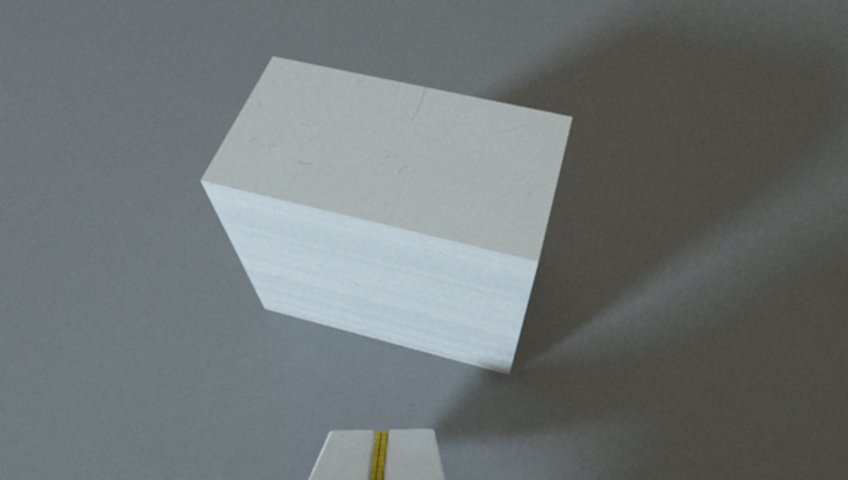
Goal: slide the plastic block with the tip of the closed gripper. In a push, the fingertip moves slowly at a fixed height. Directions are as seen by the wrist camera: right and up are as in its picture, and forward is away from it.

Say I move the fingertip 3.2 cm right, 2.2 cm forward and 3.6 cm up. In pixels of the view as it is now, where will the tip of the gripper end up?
(525, 272)

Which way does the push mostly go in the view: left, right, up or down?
up

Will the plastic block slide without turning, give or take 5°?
No

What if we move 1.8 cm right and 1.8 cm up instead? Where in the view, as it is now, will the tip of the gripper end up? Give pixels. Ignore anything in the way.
(475, 370)

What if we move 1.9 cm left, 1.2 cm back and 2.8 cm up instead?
(274, 324)
